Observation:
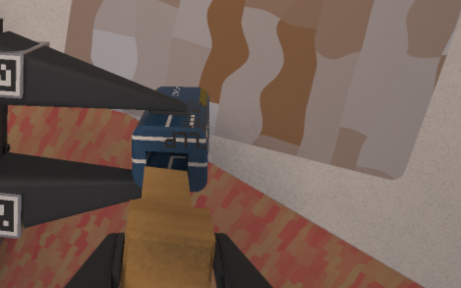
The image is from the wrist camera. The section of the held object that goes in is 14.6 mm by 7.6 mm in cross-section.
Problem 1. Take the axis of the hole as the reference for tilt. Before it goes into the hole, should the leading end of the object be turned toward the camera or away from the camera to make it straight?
toward

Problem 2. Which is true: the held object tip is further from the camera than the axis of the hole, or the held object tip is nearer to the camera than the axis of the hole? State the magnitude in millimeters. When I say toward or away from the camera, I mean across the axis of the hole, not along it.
Further, 3 mm

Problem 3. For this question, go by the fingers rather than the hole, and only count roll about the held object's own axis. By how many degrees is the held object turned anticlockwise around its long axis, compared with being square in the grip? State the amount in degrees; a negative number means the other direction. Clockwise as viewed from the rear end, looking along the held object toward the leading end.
-7

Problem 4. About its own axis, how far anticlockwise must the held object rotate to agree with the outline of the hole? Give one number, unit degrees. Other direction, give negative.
7

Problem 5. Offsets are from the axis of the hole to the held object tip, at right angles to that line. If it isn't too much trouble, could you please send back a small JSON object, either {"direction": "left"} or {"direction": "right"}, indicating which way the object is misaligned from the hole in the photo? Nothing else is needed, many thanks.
{"direction": "right"}

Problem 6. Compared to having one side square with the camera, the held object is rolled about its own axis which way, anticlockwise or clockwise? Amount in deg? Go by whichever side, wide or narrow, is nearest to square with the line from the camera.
Clockwise, 7°

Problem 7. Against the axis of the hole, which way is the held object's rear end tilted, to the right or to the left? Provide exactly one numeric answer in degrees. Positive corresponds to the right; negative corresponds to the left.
7

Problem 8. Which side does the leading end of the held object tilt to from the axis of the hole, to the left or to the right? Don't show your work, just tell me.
Left
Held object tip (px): [164, 179]
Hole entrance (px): [166, 163]
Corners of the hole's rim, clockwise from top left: [145, 151], [187, 153], [188, 176], [146, 173]
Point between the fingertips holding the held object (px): [166, 239]
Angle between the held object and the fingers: 0°

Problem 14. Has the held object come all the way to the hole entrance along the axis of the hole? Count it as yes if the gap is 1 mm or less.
No
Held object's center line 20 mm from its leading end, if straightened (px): [156, 214]
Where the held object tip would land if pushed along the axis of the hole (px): [166, 170]
